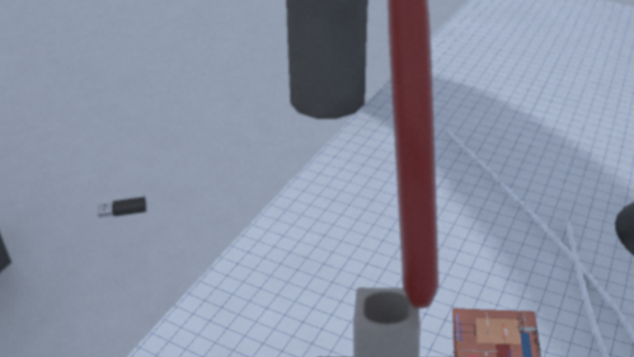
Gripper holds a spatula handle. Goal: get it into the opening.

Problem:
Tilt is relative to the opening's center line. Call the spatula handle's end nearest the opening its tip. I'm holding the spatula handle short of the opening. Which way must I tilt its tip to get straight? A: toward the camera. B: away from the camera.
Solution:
A

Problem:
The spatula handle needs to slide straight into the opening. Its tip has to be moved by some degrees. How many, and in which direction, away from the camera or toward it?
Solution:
4 degrees, toward the camera.

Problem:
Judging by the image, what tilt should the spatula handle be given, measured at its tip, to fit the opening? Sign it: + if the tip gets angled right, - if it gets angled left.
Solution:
-4°

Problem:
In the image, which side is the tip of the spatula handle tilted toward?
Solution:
Right
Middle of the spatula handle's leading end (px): (421, 299)
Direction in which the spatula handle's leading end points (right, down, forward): [0.05, 0.93, 0.37]
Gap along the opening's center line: 1.2 mm
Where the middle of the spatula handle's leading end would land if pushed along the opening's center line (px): (420, 305)
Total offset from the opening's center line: 6.0 mm
